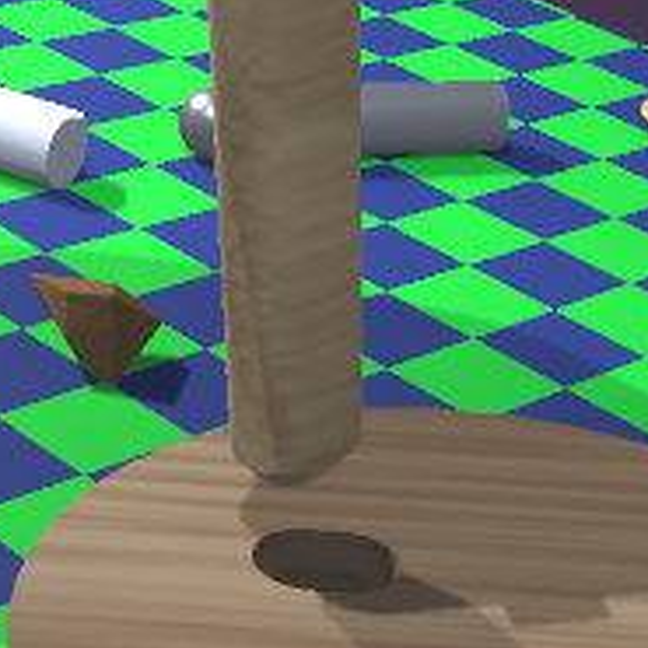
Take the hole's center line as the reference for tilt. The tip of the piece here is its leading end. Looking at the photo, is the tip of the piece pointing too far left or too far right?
It's pointing too far right.
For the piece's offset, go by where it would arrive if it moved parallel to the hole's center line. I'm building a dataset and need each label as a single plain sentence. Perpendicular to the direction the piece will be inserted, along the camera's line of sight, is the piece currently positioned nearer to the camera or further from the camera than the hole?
It is positioned further from the camera.
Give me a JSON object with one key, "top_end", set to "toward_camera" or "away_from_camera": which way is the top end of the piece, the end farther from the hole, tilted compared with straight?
{"top_end": "toward_camera"}
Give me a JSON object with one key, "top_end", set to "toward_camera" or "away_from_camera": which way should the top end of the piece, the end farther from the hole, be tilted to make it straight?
{"top_end": "away_from_camera"}
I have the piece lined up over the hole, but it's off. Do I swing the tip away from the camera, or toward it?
Toward the camera.
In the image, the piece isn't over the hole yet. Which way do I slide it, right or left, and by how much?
Right, 4.9 mm
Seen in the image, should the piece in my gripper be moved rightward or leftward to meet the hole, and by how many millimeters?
Rightward, 4.9 mm
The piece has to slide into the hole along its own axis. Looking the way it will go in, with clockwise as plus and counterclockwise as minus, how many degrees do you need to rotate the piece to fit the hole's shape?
+30°
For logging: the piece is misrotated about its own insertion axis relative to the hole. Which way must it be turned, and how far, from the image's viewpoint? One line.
clockwise 30 degrees
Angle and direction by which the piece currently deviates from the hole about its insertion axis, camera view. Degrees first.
30° counterclockwise
